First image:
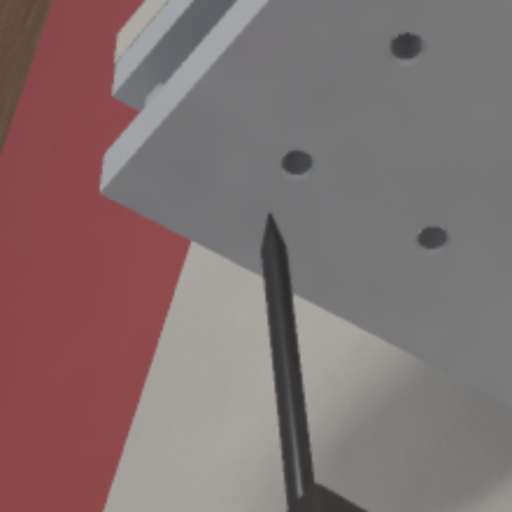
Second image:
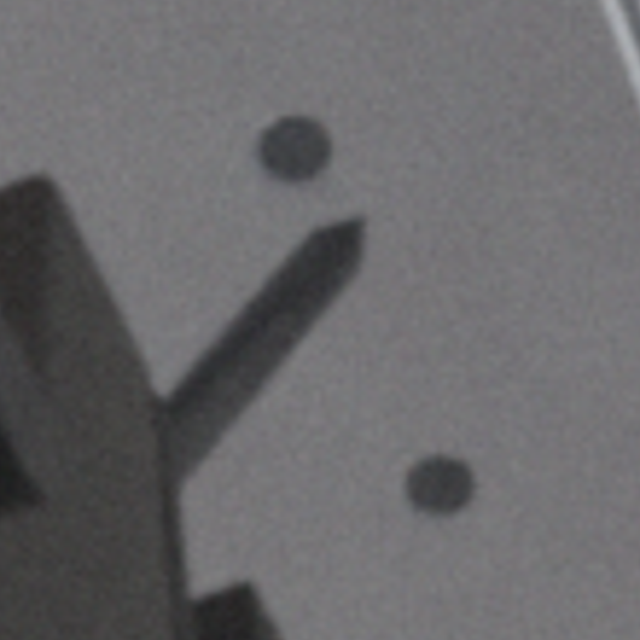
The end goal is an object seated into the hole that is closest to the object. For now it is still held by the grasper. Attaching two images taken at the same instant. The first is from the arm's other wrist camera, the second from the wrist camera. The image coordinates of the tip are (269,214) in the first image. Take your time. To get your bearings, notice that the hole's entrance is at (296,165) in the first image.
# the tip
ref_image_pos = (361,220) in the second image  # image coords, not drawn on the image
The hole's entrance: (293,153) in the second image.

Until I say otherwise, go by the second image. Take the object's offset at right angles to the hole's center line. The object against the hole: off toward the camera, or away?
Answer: toward the camera

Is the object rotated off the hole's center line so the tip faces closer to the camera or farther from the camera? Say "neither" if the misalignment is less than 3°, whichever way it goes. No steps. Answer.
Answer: farther

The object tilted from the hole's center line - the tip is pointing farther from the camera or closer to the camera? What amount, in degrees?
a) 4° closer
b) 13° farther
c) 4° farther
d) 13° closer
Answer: c

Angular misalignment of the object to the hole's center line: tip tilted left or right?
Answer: right

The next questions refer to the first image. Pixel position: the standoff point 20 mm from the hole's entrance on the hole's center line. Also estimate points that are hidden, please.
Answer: (303,305)

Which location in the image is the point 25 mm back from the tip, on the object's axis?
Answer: (297,461)

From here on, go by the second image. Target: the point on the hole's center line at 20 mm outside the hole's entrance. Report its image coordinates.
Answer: (273,377)

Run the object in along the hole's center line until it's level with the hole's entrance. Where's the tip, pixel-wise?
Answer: (366,123)

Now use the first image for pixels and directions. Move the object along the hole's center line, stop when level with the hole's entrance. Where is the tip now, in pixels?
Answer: (268,152)

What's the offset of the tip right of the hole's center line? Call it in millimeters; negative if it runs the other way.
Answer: -3

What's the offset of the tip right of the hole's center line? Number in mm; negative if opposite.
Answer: -3
